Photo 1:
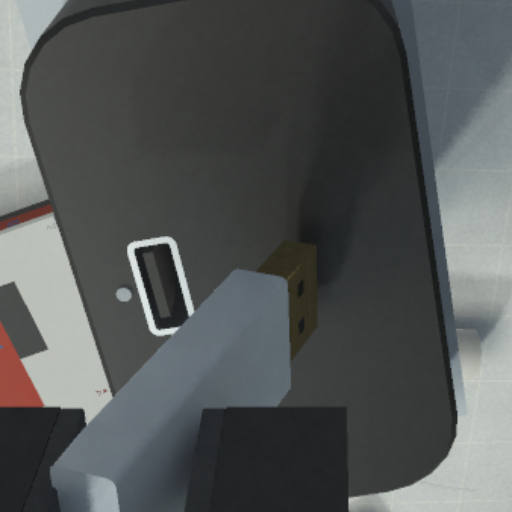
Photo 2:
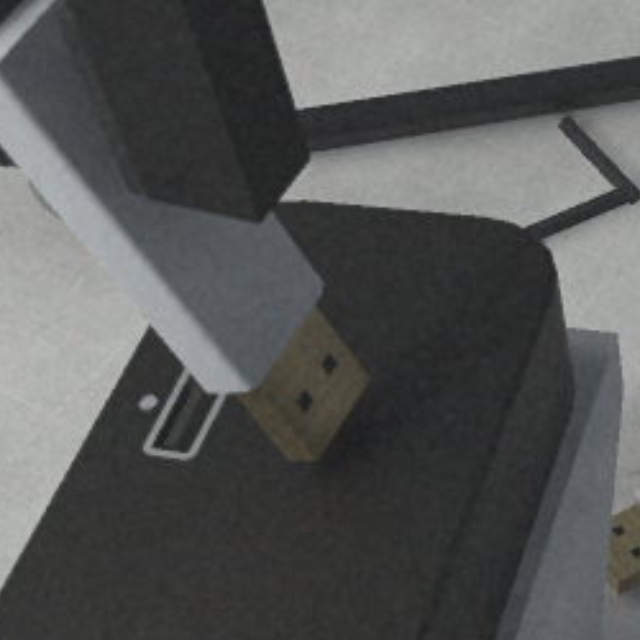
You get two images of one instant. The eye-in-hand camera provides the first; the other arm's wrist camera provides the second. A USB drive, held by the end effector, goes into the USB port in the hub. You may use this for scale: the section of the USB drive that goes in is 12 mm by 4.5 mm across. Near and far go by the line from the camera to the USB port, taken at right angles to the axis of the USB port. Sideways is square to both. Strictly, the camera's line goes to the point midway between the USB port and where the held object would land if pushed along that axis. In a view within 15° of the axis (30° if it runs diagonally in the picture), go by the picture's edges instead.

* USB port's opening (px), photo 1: (162, 287)
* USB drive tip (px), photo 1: (301, 283)
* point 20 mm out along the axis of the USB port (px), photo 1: (143, 365)
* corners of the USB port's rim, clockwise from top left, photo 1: (132, 248), (169, 242), (191, 324), (156, 330)
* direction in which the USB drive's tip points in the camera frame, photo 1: [0.35, -0.50, 0.79]
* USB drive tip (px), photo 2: (331, 420)
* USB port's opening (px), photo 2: (190, 410)
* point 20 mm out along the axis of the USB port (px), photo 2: (135, 280)
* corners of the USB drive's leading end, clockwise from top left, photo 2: (342, 380), (372, 379), (318, 462), (289, 461)
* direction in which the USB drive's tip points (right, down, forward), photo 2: [0.47, 0.65, 0.60]
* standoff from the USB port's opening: 3.0 mm
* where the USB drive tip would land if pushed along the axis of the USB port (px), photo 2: (337, 438)
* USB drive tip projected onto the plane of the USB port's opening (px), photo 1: (301, 273)

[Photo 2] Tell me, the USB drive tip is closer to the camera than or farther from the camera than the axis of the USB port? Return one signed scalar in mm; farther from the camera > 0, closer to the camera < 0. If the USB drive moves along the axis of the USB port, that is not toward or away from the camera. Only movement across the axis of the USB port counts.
-11.9

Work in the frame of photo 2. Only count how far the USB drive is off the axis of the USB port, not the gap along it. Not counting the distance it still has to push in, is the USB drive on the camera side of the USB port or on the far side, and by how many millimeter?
On the camera side, 11.9 mm.

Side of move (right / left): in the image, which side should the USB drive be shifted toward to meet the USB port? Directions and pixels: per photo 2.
Left

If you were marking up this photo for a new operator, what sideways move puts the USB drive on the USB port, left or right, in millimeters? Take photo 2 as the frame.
Left, 13.9 mm

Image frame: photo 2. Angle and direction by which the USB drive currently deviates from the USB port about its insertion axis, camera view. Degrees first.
10° clockwise

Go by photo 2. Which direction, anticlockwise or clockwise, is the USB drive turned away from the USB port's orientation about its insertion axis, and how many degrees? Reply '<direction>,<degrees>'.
clockwise,10

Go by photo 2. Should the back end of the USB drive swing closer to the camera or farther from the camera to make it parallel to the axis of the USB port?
closer

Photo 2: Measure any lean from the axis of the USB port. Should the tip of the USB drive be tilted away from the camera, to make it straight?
Yes

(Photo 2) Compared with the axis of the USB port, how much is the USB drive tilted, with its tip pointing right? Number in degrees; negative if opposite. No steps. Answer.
+16

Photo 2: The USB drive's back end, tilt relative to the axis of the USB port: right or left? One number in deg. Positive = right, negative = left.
-16

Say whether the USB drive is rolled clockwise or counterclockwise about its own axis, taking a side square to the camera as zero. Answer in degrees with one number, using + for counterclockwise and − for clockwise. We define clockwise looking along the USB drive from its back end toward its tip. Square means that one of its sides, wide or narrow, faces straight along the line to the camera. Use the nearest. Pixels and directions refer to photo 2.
+34
